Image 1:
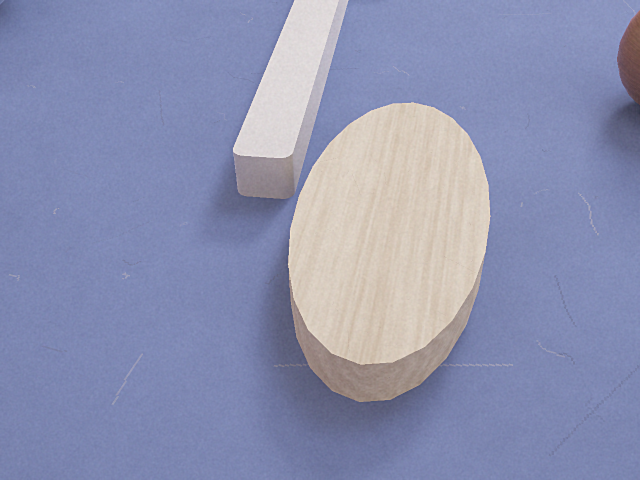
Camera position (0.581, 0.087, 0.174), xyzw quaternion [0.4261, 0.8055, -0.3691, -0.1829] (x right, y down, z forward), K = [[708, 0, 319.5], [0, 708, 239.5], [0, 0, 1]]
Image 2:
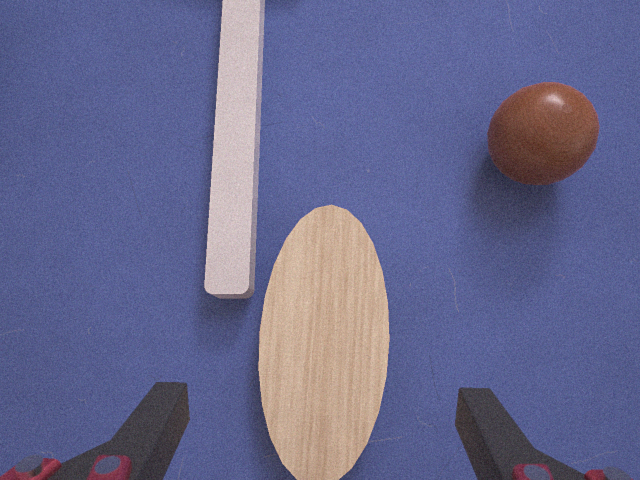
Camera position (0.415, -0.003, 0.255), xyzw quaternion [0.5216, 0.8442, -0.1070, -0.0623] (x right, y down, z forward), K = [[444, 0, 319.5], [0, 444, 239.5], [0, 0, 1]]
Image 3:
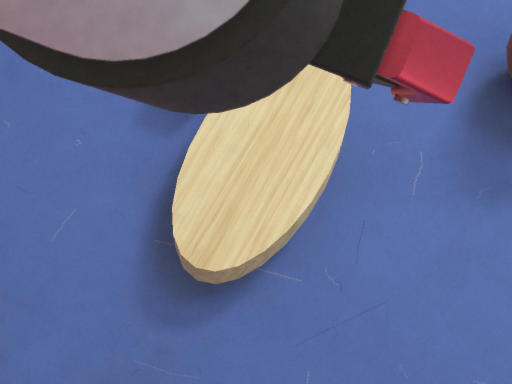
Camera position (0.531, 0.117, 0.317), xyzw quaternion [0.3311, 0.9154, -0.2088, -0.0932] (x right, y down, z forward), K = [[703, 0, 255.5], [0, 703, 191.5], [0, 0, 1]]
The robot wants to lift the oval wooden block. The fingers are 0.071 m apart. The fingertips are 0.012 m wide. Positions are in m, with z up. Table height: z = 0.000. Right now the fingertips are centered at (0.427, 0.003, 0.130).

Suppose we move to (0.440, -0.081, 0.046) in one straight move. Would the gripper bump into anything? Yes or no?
No
